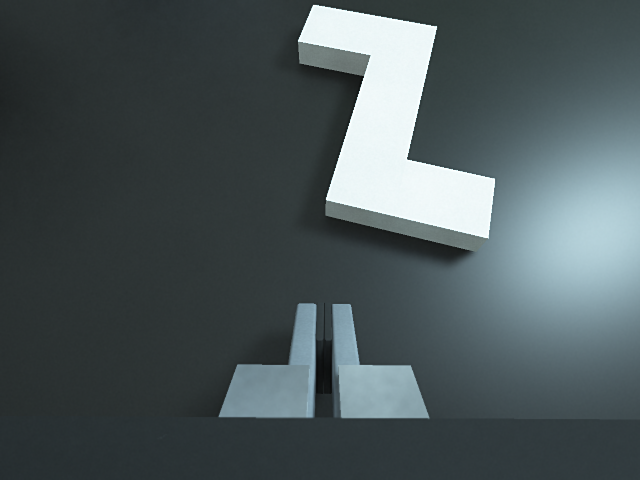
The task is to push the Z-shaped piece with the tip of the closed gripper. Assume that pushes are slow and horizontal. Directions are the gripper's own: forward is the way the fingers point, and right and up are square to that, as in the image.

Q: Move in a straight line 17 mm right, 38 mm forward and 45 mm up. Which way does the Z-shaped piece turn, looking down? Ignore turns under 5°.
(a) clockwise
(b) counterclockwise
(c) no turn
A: c
